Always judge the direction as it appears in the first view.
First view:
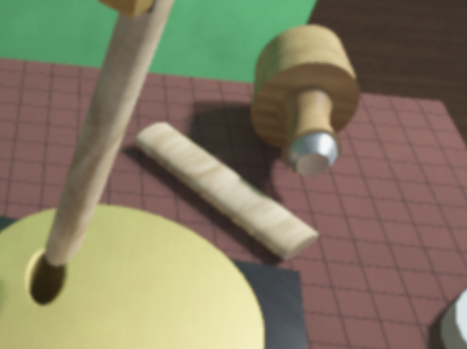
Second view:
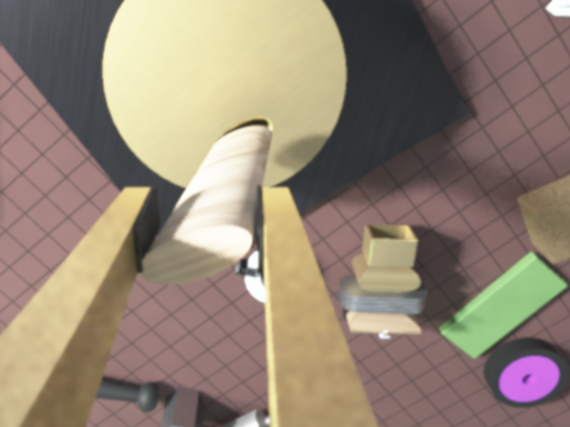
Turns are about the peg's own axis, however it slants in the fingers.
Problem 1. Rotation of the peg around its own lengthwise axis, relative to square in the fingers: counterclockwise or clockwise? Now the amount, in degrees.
counterclockwise, 22.3°
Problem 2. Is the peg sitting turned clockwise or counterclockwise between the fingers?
counterclockwise
